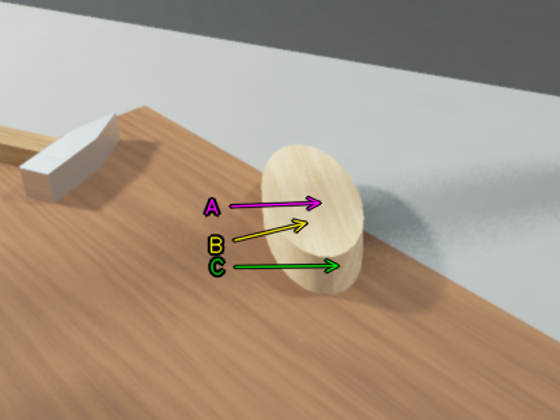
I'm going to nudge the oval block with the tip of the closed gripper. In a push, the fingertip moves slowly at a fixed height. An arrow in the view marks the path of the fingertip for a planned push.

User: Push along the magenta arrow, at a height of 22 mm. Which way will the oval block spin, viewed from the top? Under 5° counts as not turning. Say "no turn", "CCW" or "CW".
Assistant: no turn
